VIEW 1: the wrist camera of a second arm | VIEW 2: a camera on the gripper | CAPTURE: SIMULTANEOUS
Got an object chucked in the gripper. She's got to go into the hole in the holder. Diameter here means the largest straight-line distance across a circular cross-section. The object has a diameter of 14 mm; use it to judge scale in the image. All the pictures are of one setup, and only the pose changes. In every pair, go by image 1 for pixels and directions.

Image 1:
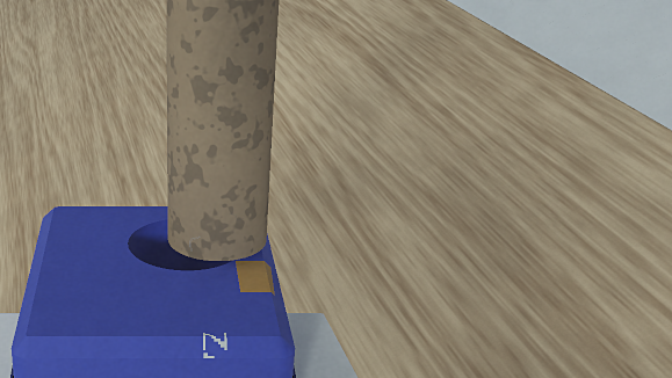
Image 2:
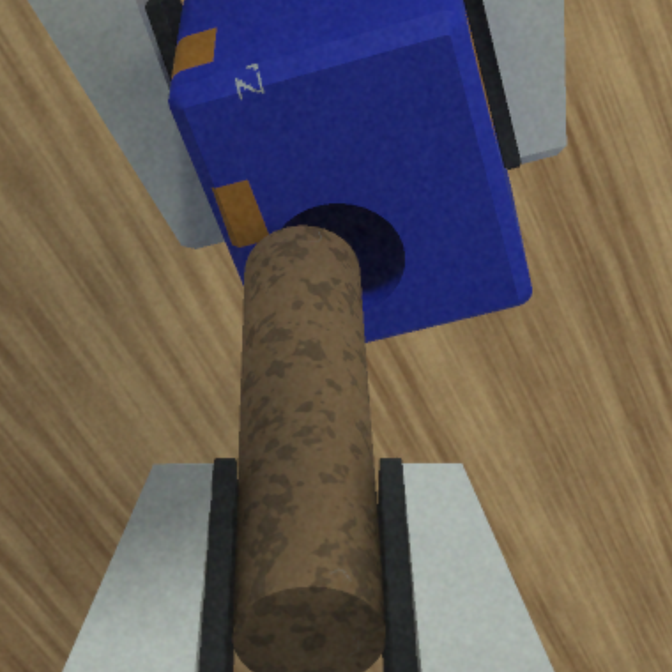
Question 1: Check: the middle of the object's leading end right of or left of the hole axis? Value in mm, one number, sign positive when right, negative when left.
4.4
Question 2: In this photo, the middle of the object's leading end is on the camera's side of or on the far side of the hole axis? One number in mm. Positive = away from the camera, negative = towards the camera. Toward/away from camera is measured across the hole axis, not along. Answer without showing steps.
0.3
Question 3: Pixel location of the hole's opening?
[185, 243]
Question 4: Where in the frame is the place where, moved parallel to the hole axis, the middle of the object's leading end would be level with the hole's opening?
[216, 243]

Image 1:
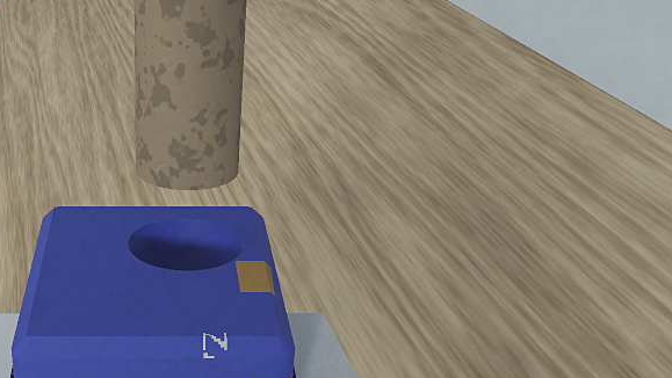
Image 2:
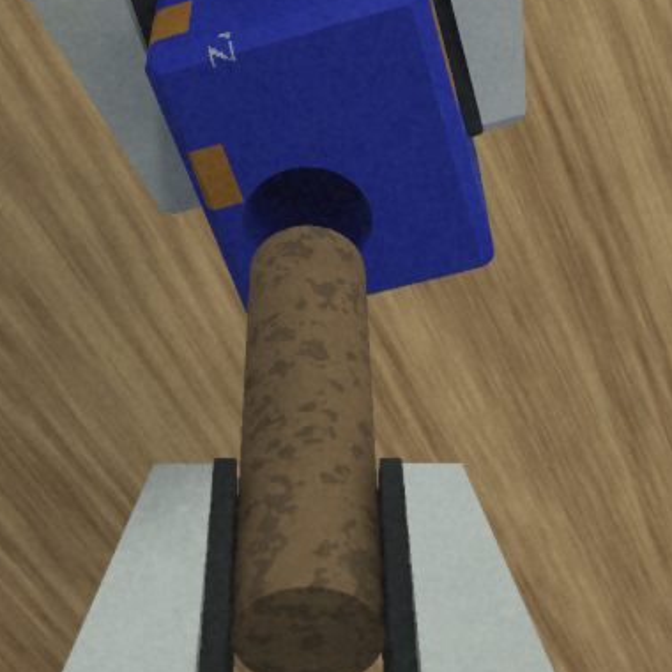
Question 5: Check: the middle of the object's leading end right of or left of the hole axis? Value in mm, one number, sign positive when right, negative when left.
0.0
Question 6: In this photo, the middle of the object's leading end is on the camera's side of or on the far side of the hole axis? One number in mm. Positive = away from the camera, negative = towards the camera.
0.0
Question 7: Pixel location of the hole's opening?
[185, 243]
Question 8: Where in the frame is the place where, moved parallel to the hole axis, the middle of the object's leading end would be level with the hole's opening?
[185, 243]

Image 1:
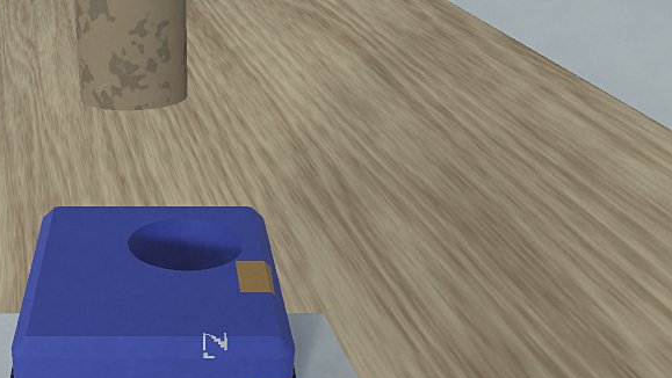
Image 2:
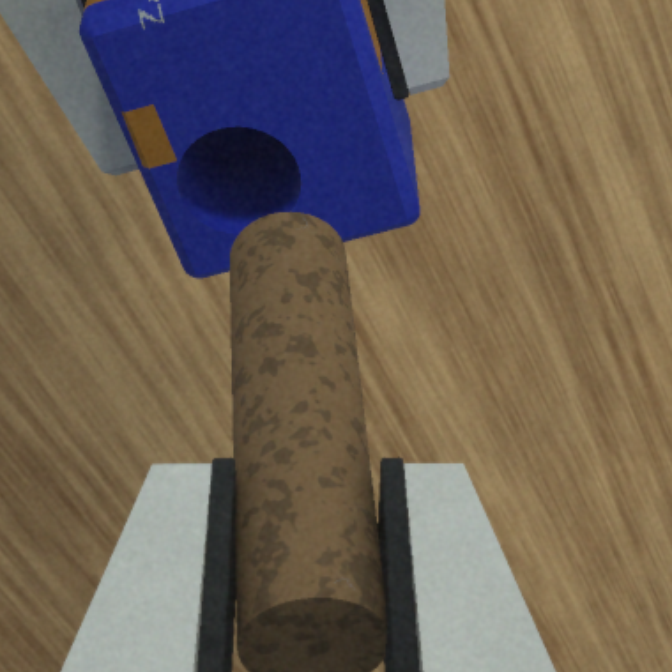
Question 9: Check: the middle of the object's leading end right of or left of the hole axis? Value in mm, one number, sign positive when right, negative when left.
-7.1
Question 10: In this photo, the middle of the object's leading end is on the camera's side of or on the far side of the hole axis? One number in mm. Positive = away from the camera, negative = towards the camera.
-0.4
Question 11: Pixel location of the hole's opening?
[185, 243]
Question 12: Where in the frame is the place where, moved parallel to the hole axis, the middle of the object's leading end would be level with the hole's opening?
[135, 244]

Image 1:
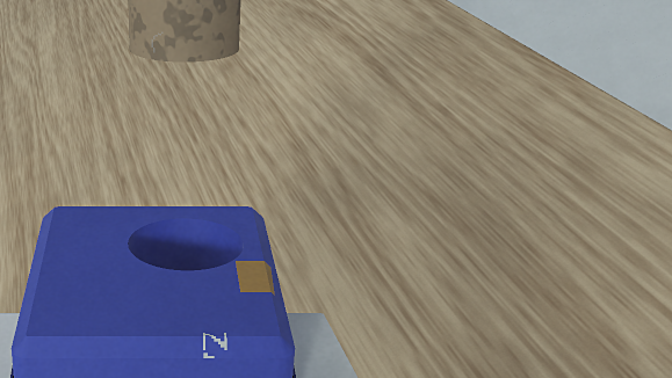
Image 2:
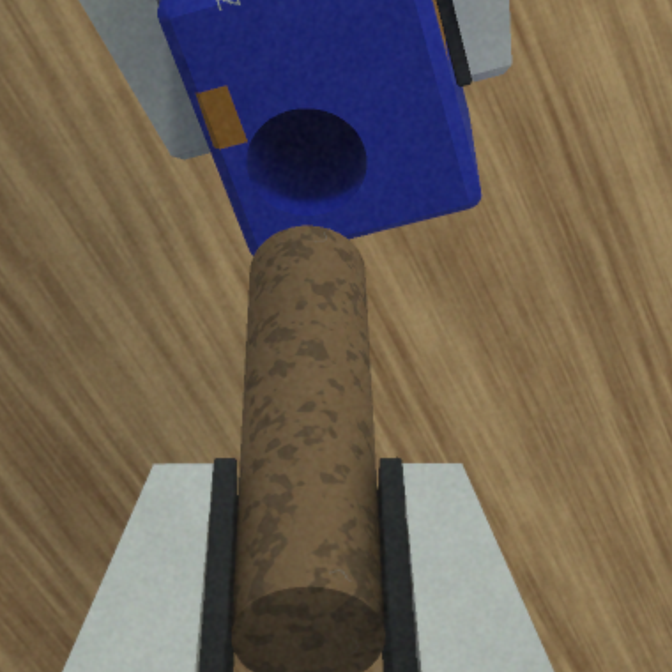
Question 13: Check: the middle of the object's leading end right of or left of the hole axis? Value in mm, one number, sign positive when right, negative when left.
-0.7
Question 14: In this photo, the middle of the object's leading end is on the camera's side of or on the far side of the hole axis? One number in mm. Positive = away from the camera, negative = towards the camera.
-0.2
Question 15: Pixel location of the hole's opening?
[185, 243]
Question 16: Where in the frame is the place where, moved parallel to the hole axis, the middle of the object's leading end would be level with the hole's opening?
[180, 243]

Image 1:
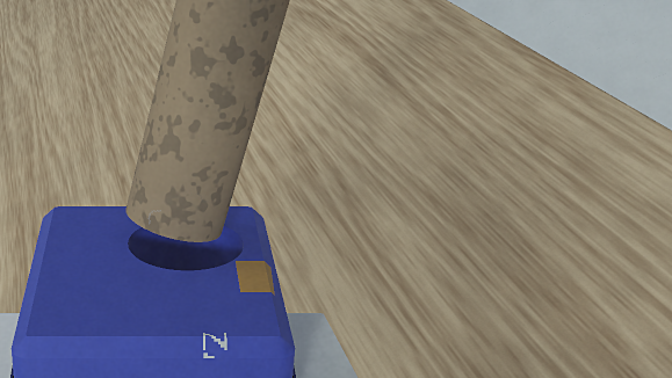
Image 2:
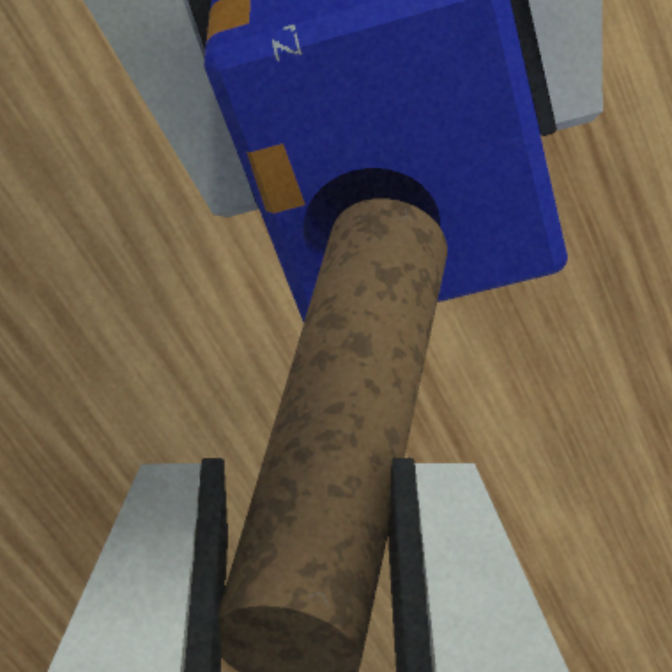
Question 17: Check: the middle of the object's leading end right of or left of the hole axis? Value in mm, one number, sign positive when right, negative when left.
-1.7
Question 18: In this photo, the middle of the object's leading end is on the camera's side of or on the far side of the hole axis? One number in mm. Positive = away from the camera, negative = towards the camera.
0.9
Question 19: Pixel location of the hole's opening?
[185, 243]
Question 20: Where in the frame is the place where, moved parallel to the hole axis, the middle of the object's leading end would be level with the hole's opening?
[173, 240]

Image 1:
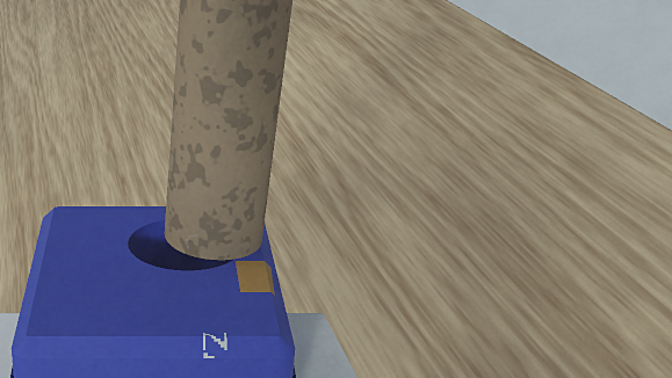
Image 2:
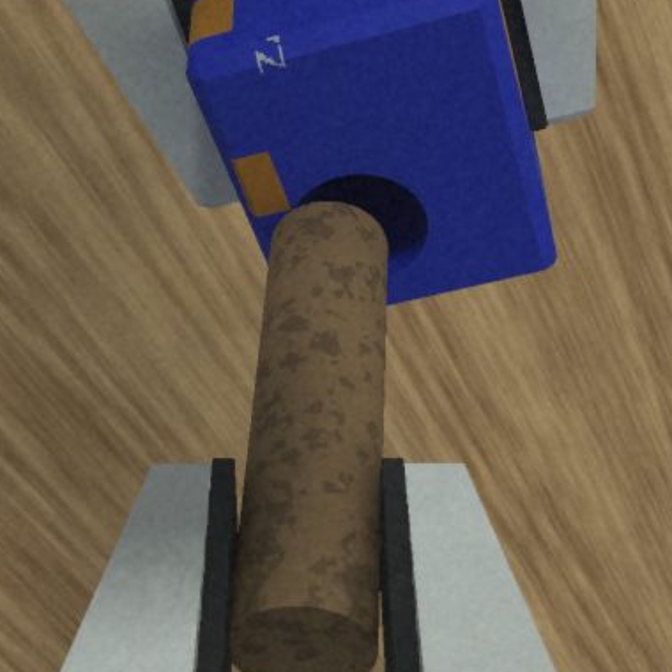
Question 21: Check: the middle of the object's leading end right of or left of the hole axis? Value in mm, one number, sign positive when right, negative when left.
3.9
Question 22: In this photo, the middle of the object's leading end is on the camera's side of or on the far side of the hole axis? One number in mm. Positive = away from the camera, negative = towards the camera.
1.3
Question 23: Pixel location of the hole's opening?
[185, 243]
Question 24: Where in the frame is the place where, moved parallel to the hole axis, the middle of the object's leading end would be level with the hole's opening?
[212, 239]
